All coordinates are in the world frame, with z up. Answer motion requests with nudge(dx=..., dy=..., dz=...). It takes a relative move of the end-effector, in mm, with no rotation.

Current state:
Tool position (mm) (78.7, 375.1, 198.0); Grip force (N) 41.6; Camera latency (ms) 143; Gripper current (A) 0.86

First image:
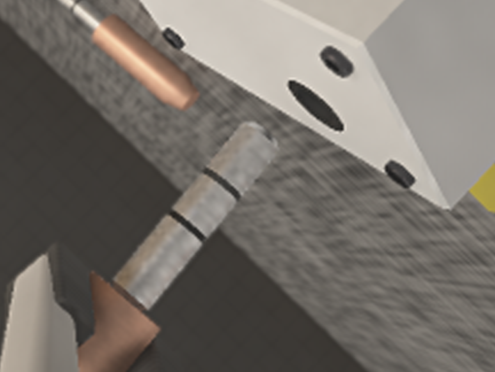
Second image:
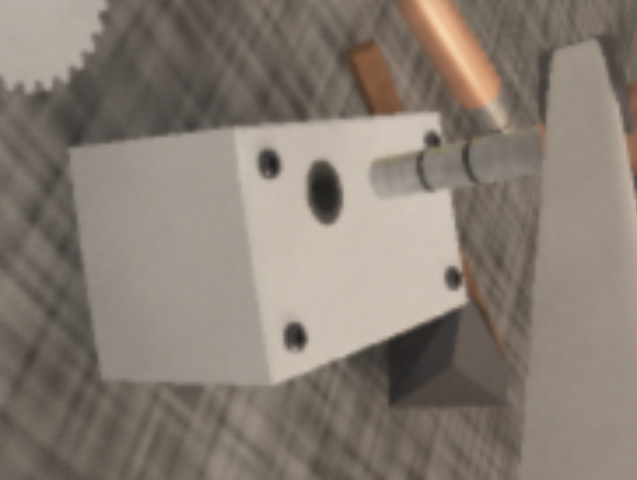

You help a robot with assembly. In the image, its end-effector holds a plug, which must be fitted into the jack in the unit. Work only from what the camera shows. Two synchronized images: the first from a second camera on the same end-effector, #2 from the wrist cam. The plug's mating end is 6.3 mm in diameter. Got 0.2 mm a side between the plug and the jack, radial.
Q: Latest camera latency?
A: 143 ms

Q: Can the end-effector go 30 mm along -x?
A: nudge(dx=-30.0, dy=0.0, dz=0.0)

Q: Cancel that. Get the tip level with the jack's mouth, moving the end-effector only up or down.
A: nudge(dx=0.0, dy=0.0, dz=-6.8)
